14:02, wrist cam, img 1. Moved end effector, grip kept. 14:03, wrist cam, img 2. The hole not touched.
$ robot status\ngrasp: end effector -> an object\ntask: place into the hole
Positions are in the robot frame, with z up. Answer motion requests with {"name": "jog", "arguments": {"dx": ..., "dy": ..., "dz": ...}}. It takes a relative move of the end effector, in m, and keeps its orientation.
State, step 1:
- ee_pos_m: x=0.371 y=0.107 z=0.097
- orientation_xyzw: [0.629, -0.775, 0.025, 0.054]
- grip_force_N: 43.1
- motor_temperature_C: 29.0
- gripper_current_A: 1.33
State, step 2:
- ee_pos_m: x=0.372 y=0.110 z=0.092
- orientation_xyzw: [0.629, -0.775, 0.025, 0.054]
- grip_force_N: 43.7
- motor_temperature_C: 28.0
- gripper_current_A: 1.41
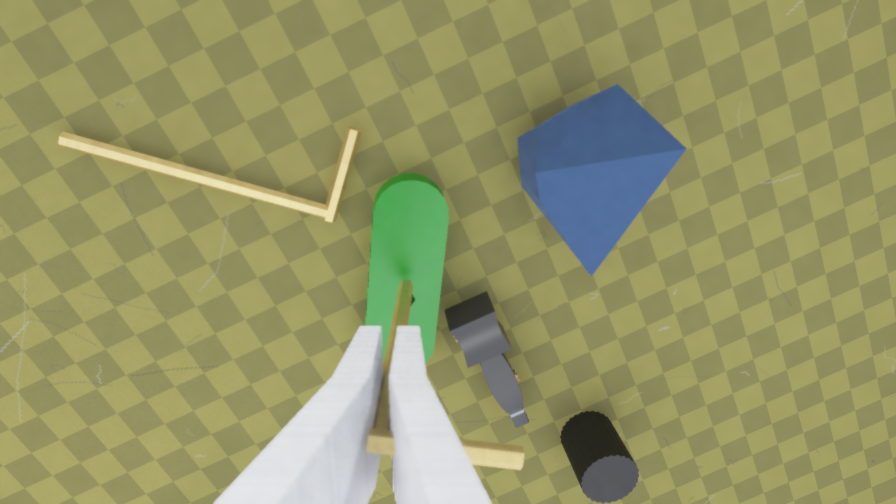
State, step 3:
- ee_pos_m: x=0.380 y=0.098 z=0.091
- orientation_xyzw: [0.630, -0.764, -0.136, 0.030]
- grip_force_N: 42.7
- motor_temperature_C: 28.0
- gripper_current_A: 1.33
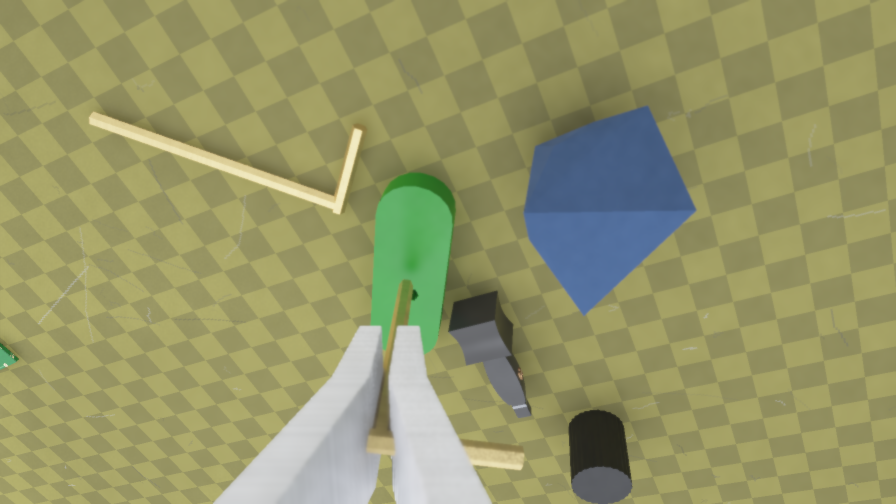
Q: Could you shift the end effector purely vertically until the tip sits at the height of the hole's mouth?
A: {"name": "jog", "arguments": {"dx": 0.000, "dy": 0.000, "dz": -0.004}}

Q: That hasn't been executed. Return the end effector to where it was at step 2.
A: {"name": "jog", "arguments": {"dx": -0.008, "dy": 0.012, "dz": 0.001}}

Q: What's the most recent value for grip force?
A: 42.7 N

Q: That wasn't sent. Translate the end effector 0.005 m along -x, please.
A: {"name": "jog", "arguments": {"dx": -0.005, "dy": 0.000, "dz": 0.000}}
